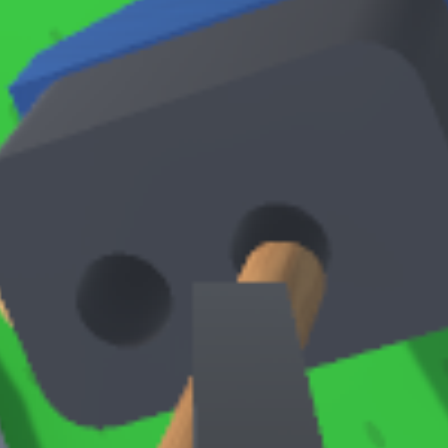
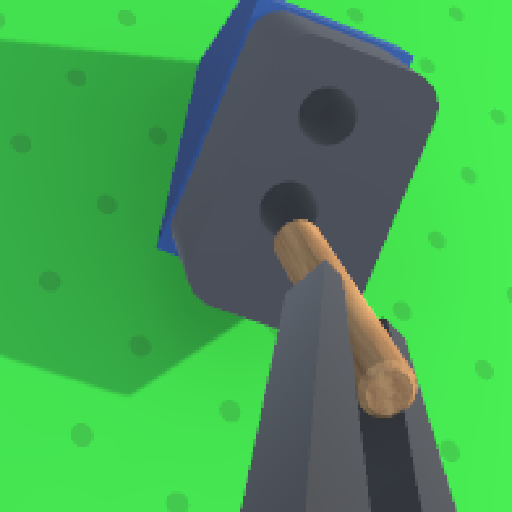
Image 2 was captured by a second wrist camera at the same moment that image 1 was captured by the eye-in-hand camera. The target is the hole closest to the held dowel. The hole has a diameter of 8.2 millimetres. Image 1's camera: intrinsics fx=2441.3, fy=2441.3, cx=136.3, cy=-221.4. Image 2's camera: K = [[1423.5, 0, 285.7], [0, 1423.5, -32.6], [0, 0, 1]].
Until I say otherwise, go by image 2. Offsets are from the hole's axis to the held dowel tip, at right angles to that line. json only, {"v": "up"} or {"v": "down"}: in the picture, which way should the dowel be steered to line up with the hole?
{"v": "up"}
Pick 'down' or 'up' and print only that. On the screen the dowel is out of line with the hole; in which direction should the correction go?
up
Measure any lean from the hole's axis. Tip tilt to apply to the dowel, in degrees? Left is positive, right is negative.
-2°
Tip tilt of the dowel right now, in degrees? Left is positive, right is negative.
+2°
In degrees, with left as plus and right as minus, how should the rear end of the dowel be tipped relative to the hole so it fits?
+2°
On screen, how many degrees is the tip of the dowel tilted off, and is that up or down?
4°, up
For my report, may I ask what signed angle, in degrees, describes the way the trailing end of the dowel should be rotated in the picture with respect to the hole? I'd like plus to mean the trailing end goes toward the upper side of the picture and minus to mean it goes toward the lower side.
+4°
